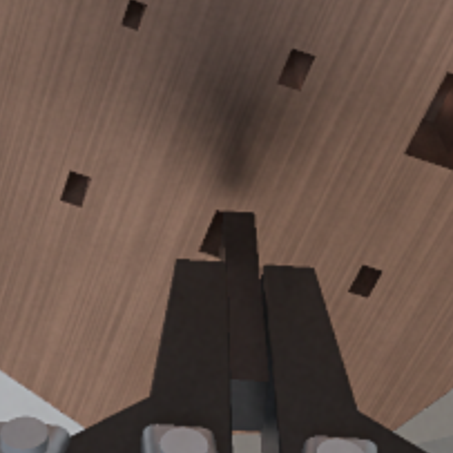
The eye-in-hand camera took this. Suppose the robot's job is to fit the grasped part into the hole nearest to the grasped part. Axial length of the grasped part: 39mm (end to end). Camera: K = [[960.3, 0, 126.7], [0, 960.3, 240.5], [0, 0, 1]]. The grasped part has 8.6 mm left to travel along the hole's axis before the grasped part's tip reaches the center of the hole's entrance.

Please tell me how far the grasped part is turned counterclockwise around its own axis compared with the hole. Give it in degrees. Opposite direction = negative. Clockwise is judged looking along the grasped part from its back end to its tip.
16
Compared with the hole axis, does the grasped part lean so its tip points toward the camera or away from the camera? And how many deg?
0 deg
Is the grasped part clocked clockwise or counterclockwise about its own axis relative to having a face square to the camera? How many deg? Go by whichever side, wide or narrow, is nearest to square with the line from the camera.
Clockwise, 8 deg
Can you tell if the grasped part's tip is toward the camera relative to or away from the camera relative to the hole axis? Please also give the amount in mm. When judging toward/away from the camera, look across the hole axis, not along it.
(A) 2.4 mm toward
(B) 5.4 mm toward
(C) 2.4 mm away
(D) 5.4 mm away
B
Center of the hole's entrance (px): (222, 236)
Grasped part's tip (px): (236, 233)
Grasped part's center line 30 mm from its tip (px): (243, 357)
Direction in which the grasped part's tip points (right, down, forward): [0.07, -0.51, 0.86]
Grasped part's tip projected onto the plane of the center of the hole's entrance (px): (235, 205)
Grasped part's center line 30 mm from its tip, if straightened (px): (243, 357)
